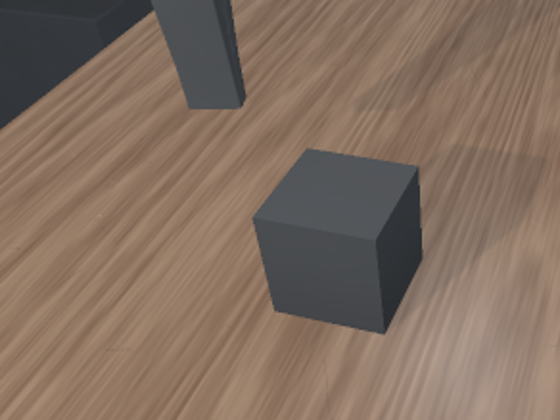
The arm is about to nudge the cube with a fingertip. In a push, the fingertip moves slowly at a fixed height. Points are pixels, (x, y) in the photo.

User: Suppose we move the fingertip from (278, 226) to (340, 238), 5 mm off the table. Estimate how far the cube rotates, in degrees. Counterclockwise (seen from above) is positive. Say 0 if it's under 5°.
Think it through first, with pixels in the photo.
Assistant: In the photo, it goes mostly right.
The center of mass is at (345, 239). Projected to the push's height, it's at (349, 274).
The push's line passes above the center of mass.
Pushing right, above the center of mass, turns it clockwise.
Answer: -28
